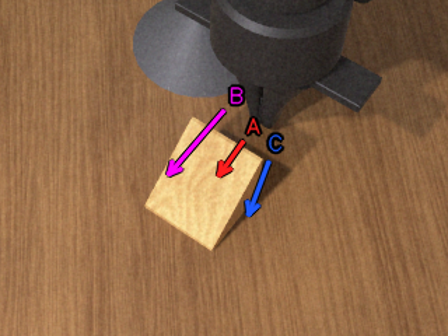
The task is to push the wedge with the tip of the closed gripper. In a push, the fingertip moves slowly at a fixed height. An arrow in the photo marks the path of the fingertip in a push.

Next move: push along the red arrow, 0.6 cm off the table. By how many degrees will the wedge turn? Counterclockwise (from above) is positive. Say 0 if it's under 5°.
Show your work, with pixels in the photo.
The push goes from (242, 142) to (219, 174).
In the photo, it goes mostly down.
The center of mass is at (209, 180). Projected to the push's height, it's at (208, 187).
The push's line passes through the center of mass.
Pushing down, through the center of mass, slides it with almost no turn.
Answer: 0
